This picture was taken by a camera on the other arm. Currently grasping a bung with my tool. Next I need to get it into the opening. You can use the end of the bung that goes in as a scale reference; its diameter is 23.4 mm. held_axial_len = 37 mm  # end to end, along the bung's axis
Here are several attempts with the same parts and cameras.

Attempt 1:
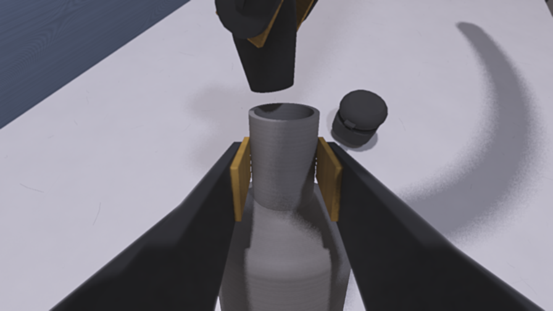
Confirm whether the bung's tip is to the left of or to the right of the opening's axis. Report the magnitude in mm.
left, 5 mm
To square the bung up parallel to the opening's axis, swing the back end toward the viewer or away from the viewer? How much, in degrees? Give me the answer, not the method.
away, 5°
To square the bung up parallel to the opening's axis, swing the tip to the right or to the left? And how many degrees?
left, 7°
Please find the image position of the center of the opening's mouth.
(283, 111)
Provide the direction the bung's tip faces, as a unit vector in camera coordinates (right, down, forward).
[0.13, 0.85, 0.50]
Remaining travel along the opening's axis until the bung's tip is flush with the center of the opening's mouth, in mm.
9 mm

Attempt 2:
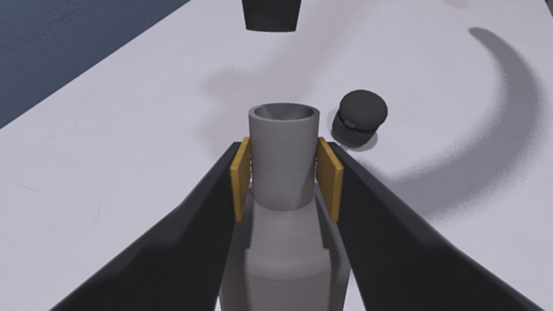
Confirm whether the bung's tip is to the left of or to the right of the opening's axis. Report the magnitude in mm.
left, 5 mm
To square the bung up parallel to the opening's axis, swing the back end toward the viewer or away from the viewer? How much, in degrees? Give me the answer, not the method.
toward, 3°
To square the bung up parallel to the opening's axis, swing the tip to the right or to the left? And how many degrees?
right, 2°
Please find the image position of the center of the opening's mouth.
(283, 111)
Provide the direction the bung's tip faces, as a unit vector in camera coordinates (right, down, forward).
[-0.03, 0.92, 0.39]
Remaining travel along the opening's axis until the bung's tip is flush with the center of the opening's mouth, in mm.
29 mm

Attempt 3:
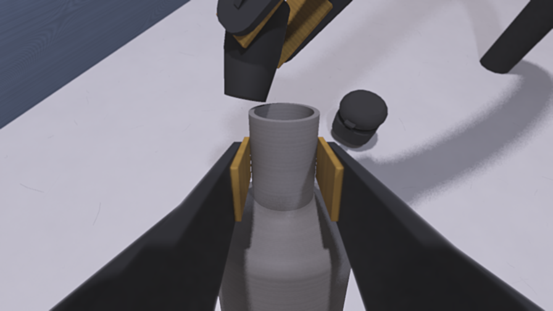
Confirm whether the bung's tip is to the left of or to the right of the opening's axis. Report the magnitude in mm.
left, 16 mm
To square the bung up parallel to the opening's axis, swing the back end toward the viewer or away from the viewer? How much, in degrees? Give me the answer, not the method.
toward, 18°
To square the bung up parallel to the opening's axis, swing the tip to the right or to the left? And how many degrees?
right, 11°
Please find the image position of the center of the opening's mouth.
(283, 111)
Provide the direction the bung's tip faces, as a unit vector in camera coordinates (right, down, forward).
[-0.17, 0.98, 0.13]
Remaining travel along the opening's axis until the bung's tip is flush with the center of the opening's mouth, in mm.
3 mm

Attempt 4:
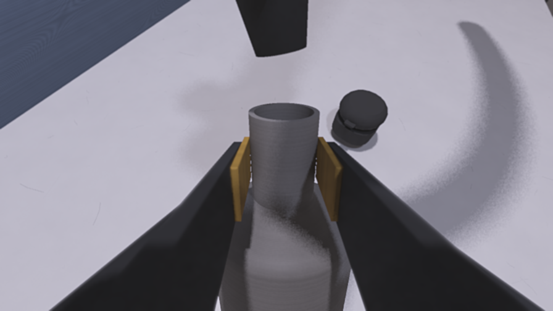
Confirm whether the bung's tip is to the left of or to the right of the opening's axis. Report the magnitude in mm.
left, 1 mm
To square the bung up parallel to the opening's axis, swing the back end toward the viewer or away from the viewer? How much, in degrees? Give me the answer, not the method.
away, 5°
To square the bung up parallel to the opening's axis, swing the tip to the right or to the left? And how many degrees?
left, 10°
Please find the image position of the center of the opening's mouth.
(283, 111)
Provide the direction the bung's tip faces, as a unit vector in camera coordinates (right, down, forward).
[0.18, 0.85, 0.50]
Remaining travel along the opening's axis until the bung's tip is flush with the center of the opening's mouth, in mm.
22 mm

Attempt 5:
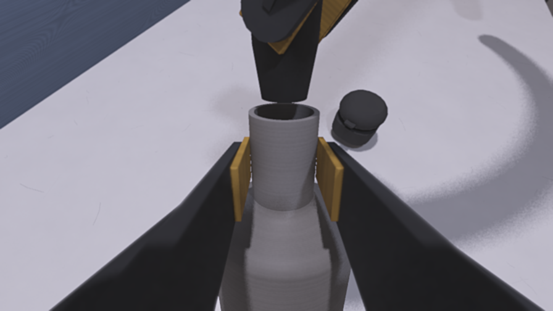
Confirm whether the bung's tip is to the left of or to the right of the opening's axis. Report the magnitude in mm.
0 mm
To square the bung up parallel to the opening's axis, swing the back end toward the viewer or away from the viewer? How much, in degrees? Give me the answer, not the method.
0°
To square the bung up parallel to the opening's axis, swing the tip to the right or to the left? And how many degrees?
0°
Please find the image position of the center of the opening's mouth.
(283, 111)
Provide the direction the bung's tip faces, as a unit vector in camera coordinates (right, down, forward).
[0.00, 0.90, 0.43]
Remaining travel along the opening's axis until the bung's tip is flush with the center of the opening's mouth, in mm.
5 mm

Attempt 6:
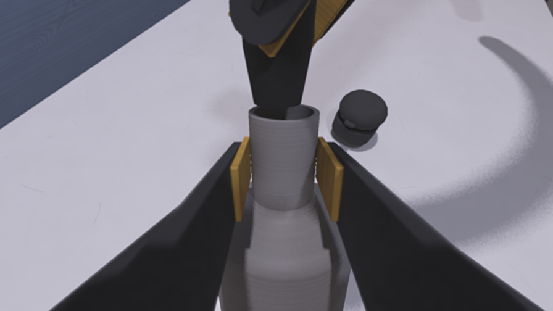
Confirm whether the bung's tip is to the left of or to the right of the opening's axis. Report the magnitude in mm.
left, 3 mm
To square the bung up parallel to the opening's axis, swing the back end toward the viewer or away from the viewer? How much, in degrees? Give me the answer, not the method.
0°
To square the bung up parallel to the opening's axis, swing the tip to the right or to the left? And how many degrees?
0°
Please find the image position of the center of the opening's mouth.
(283, 111)
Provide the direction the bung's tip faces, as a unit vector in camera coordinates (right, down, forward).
[0.00, 0.90, 0.43]
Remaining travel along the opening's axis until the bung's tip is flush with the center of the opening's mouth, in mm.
5 mm

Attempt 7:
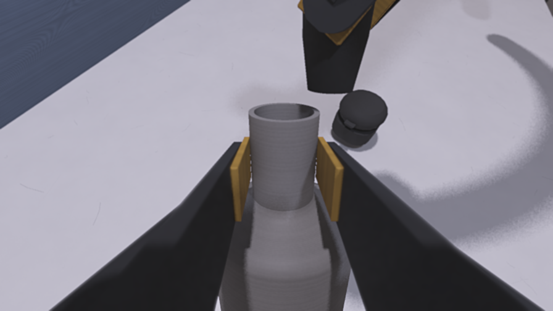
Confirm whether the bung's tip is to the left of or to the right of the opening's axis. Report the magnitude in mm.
right, 17 mm
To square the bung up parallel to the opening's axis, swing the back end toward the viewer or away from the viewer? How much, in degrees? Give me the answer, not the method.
0°
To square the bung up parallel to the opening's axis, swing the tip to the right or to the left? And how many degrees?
0°
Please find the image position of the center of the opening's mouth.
(283, 111)
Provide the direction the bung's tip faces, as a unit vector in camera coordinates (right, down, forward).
[0.00, 0.90, 0.43]
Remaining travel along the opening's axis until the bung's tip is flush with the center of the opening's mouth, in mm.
8 mm

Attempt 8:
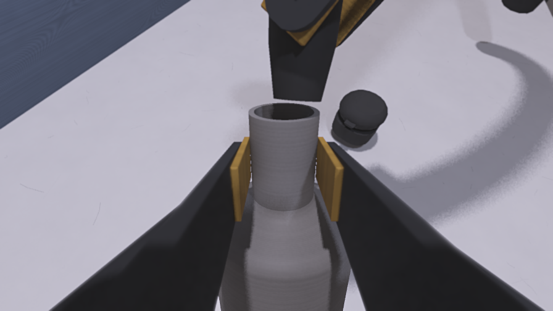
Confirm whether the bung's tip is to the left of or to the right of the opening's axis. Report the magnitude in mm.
right, 5 mm
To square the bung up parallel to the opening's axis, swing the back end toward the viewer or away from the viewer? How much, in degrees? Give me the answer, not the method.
toward, 10°
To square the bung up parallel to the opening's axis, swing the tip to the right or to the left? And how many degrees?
right, 3°
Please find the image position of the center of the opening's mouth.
(283, 111)
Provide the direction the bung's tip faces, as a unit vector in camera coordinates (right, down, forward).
[-0.06, 0.96, 0.27]
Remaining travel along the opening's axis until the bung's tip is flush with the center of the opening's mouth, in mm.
6 mm
